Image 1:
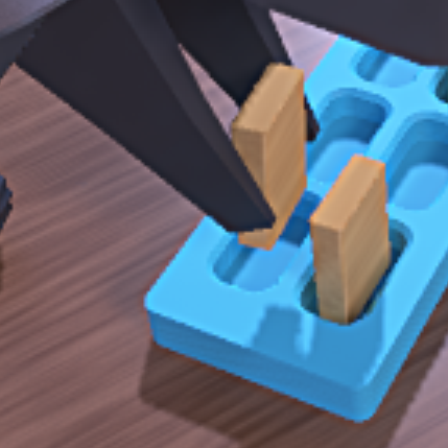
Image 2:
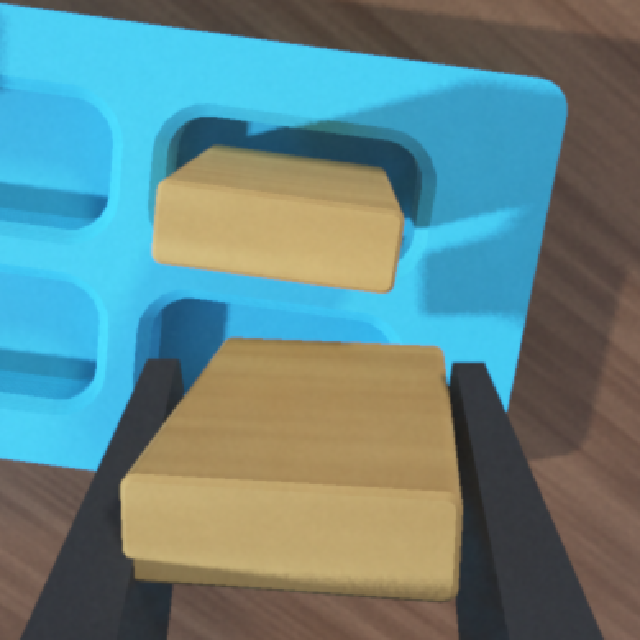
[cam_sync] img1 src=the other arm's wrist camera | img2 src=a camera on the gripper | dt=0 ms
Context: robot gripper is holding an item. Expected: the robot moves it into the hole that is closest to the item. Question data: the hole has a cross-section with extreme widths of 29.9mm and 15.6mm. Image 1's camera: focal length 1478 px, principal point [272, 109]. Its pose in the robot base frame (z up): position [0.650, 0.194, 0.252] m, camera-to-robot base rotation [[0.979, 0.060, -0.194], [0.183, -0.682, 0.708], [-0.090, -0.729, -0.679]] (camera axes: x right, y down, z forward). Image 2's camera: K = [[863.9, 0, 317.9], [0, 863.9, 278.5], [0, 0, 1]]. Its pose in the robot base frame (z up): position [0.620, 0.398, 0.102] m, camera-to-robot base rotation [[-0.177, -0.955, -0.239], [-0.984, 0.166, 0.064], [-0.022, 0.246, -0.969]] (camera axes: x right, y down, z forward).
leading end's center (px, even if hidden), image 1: [272, 214]
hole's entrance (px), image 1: [266, 236]
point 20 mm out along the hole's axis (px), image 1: [258, 174]
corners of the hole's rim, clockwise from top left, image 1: [268, 182], [327, 201], [265, 293], [204, 271]
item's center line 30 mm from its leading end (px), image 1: [268, 105]
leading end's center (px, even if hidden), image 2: [332, 377]
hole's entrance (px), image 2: [268, 373]
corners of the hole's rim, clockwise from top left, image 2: [152, 296], [399, 329], [380, 447], [141, 416]
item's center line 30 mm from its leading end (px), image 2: [292, 523]
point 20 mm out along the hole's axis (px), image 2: [252, 444]
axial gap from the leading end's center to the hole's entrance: 17.2 mm
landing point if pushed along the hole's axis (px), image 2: [333, 326]
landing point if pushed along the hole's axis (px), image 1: [279, 267]
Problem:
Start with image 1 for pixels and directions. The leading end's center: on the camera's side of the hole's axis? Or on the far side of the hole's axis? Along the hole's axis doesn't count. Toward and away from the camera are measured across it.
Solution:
camera's side
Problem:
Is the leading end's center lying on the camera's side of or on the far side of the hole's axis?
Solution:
camera's side
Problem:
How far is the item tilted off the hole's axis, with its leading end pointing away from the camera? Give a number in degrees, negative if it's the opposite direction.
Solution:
-4
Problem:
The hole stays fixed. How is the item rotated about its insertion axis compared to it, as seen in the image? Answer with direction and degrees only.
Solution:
counterclockwise 7 degrees
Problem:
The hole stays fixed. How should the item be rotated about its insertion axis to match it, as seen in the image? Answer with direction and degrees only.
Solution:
clockwise 7 degrees
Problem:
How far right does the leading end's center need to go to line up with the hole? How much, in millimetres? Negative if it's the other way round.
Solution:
-2.0
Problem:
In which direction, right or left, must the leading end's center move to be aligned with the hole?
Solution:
left
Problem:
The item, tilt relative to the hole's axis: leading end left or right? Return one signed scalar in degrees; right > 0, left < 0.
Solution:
-4
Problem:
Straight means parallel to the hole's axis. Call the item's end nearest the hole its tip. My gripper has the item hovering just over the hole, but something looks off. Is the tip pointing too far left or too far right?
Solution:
Too far left.
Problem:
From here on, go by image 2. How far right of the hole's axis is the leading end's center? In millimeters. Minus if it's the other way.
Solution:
7.0
